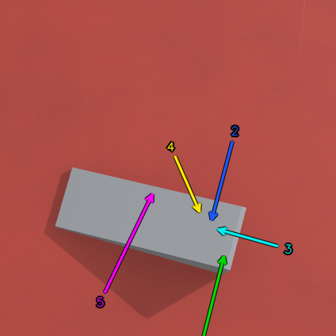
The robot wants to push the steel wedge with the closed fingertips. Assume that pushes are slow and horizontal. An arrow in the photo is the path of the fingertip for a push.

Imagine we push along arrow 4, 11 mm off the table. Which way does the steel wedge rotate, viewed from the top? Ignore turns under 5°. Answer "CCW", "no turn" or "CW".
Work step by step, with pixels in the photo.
The push goes from (175, 156) to (199, 211).
In the photo, it goes mostly down.
The center of mass is at (169, 224).
The push's line passes right of the center of mass.
Pushing down, right of the center of mass, turns it clockwise.
Answer: CW
